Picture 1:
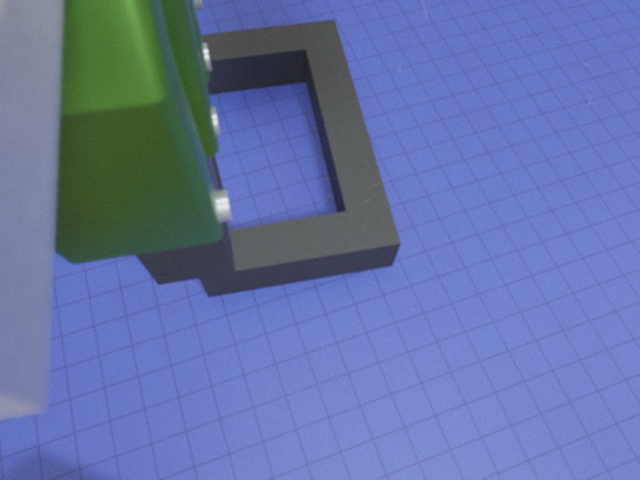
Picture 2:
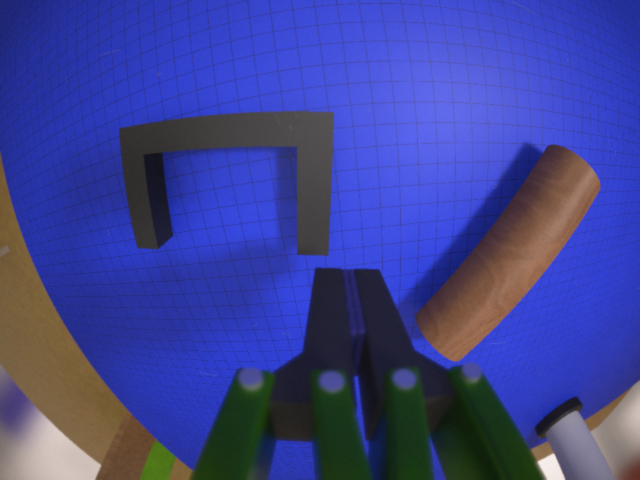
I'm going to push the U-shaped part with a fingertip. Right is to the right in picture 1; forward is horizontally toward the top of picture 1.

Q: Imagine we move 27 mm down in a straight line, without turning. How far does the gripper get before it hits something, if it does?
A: All the way
